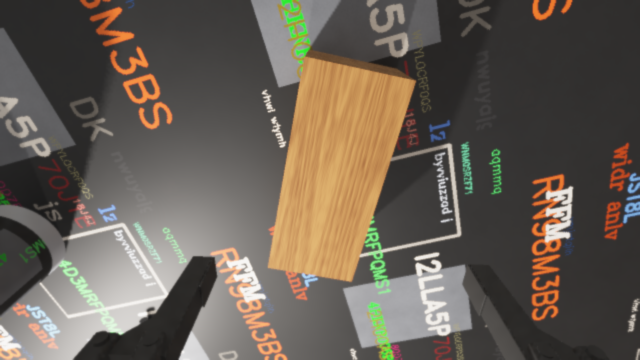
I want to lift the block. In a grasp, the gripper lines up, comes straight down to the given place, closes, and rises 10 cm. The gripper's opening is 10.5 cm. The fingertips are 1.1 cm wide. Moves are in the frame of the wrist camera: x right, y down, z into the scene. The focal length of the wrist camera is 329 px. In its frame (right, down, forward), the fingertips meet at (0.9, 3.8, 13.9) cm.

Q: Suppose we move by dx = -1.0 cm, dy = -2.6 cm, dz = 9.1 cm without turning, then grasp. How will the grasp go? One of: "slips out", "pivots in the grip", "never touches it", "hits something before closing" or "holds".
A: holds

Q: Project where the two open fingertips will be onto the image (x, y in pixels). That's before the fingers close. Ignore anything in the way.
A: (243, 195) and (393, 199)

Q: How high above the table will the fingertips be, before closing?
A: 2.4 cm

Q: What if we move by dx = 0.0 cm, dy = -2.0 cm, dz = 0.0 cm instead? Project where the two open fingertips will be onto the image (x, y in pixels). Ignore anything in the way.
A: (216, 219) and (464, 226)

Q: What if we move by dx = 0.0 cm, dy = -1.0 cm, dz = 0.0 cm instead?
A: (216, 243) and (464, 251)
